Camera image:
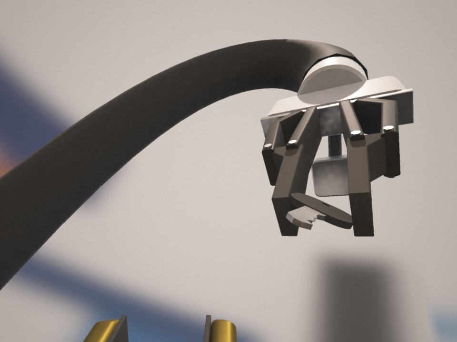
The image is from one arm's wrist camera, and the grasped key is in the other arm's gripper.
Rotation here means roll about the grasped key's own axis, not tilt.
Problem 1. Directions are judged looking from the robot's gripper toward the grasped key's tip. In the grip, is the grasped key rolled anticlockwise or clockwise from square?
anticlockwise
